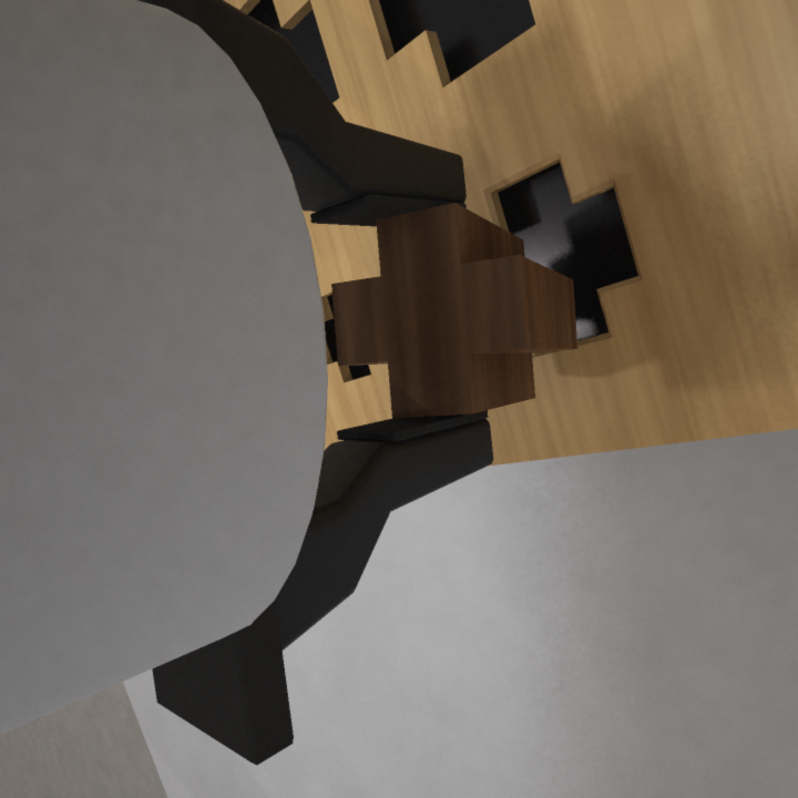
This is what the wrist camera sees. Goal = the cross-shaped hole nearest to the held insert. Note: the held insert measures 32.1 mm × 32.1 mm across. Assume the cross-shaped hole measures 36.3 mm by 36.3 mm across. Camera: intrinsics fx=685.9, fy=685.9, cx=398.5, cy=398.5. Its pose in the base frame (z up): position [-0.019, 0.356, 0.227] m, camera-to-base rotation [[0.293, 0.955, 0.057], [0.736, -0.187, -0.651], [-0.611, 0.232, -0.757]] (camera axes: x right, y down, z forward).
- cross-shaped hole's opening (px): (545, 260)
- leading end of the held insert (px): (497, 323)
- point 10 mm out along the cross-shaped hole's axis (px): (518, 266)
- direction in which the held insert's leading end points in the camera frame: [0.43, -0.06, 0.90]
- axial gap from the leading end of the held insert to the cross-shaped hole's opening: 11.5 mm
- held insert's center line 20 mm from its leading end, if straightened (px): (434, 341)
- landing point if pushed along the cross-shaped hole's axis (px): (527, 313)
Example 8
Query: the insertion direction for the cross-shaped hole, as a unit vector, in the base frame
[0.00, 0.10, -1.00]
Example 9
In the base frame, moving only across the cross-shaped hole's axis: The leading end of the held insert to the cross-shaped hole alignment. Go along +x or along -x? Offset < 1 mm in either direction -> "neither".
-x
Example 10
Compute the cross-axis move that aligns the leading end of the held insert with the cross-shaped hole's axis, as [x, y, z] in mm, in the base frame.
[-9.5, 7.8, 0.8]
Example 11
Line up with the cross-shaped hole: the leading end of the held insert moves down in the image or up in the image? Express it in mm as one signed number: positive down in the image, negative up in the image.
-10.0
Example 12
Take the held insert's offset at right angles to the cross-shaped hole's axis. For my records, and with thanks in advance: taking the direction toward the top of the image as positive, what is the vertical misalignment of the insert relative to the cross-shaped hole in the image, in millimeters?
-10.0 mm
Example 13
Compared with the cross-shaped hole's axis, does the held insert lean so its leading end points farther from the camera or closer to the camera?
farther
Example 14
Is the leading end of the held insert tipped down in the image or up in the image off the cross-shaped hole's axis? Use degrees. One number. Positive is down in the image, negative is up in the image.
+8
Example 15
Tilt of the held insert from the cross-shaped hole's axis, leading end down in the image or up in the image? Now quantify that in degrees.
8° down
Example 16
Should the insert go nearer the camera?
Yes
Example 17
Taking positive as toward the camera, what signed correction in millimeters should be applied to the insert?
+7.2 mm
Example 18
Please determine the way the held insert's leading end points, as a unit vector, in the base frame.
[0.12, -0.26, -0.96]
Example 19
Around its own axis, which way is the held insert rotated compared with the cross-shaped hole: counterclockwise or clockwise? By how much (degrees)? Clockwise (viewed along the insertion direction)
9° clockwise
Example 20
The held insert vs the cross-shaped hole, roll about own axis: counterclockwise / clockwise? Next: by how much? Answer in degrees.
9° clockwise
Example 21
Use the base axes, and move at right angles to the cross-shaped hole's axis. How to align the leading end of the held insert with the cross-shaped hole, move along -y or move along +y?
+y
